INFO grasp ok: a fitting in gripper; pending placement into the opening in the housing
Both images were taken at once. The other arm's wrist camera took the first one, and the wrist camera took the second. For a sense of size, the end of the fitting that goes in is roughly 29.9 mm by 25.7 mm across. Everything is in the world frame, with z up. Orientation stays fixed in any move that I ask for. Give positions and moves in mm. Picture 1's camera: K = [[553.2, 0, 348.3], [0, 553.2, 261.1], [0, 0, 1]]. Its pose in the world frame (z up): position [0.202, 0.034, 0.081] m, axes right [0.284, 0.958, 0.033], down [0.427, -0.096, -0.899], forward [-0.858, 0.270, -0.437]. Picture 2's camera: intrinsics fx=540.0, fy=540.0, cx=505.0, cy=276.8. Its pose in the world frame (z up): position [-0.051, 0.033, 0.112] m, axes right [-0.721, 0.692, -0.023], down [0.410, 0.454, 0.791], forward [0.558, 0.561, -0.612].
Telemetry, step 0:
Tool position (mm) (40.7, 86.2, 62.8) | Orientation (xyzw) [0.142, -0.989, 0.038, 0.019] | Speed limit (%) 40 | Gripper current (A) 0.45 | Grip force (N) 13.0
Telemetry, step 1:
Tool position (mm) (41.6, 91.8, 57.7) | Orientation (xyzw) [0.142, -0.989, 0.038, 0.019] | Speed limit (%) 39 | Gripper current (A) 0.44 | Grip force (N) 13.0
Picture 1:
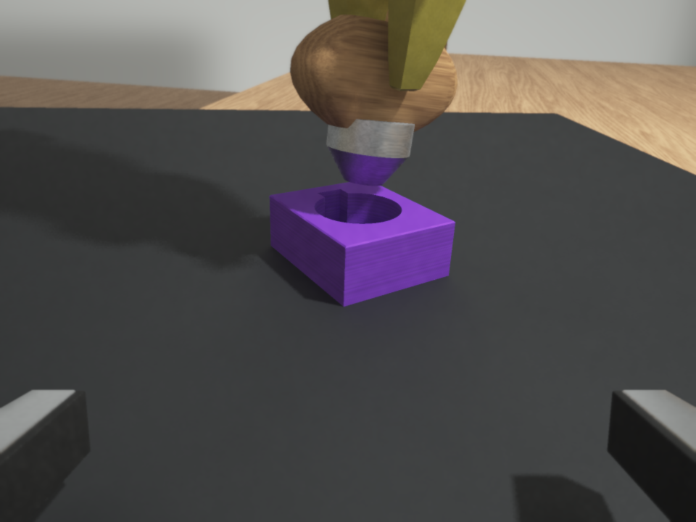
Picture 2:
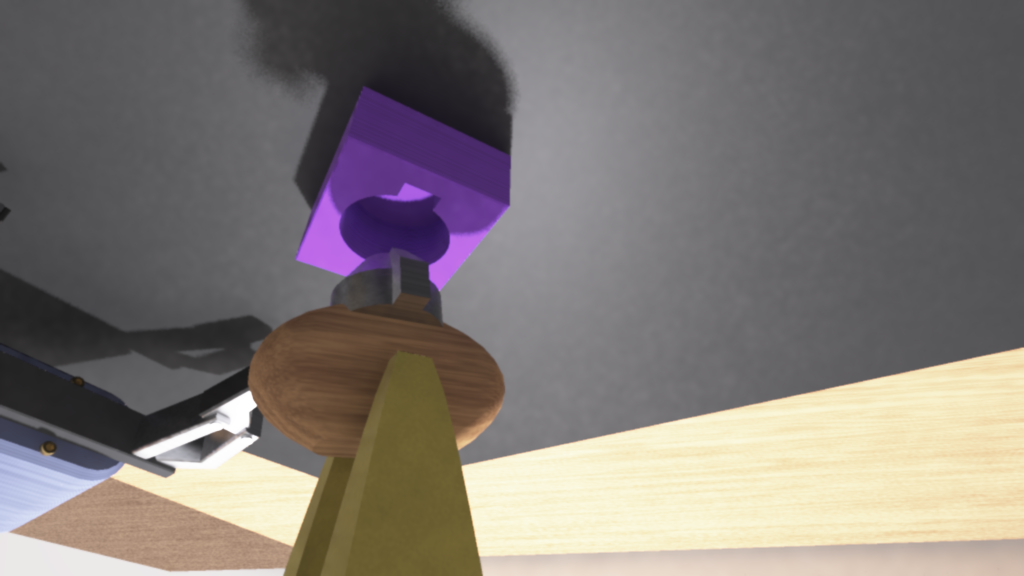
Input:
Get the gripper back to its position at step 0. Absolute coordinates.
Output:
(40.7, 86.2, 62.8)
